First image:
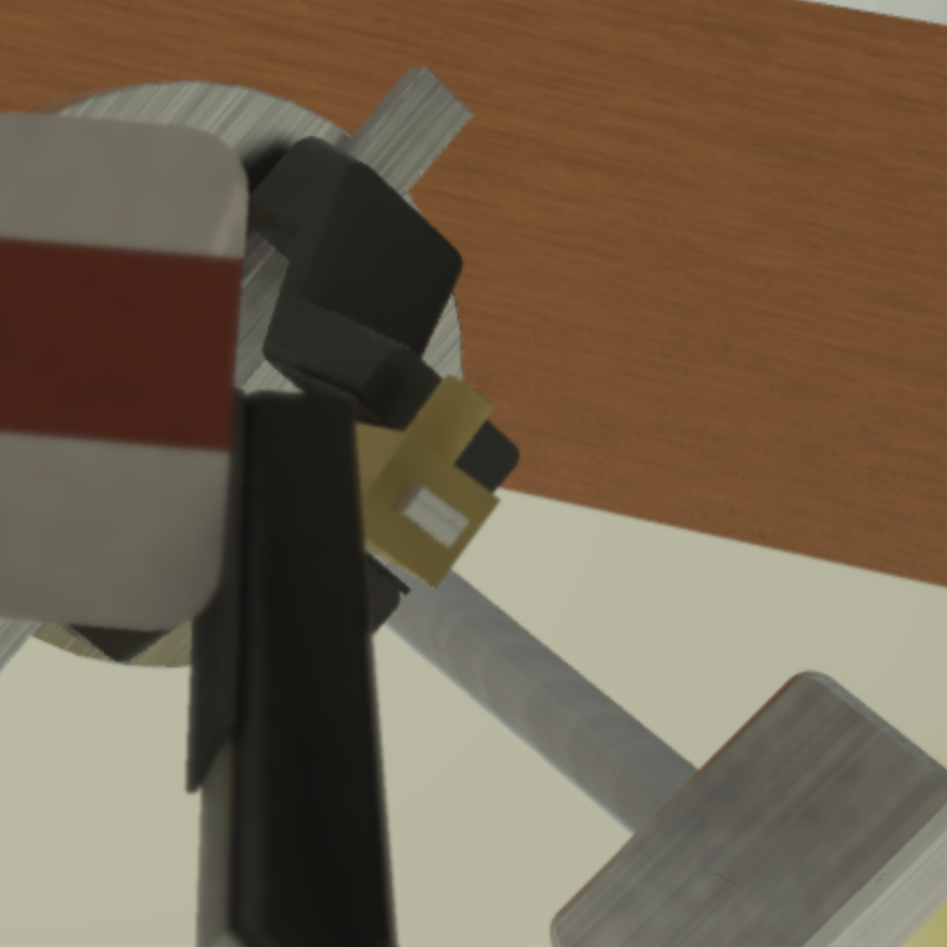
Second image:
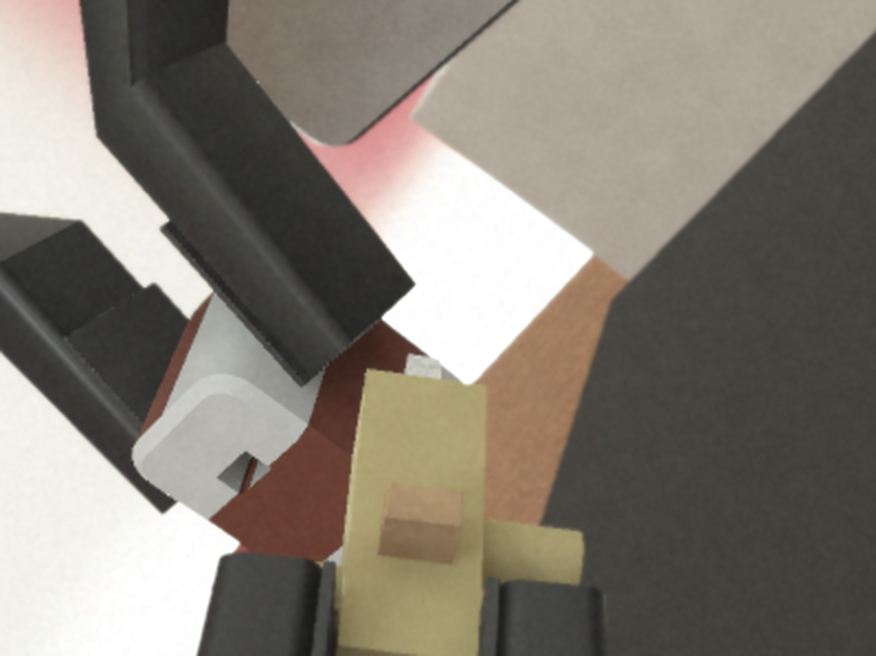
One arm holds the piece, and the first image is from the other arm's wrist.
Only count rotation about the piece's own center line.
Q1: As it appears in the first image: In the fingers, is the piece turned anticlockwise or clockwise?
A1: anticlockwise
